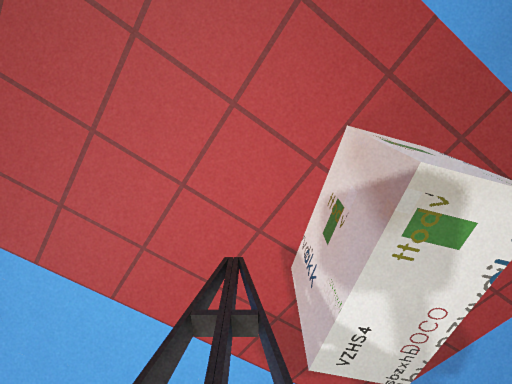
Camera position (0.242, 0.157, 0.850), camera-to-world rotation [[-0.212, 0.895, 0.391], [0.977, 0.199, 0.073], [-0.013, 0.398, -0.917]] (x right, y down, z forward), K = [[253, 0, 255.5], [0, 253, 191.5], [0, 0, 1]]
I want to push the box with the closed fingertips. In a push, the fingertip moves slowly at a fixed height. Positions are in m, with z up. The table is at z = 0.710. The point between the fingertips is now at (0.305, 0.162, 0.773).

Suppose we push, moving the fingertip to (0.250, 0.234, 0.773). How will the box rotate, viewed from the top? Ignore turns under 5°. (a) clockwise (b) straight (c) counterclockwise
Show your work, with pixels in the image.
The push goes from (234, 263) to (490, 168).
In the image, it goes mostly right.
The center of mass is at (374, 246). Projected to the push's height, it's at (405, 290).
The push's line passes above the center of mass.
Pushing right, above the center of mass, turns it clockwise.
Answer: a
